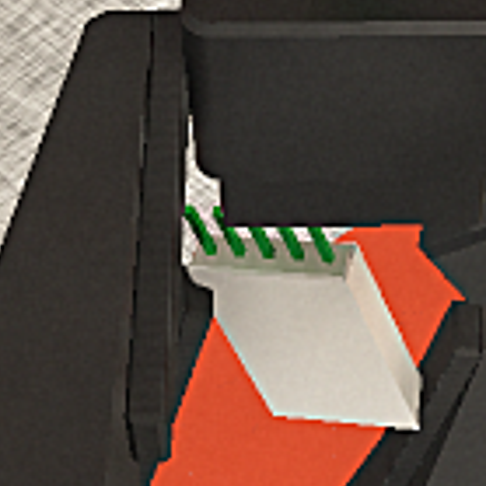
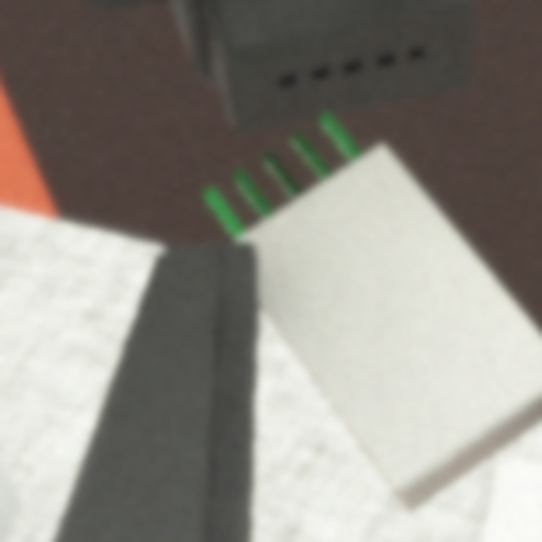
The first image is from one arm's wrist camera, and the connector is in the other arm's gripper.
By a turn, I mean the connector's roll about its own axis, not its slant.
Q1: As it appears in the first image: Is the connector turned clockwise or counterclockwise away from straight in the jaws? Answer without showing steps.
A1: Clockwise
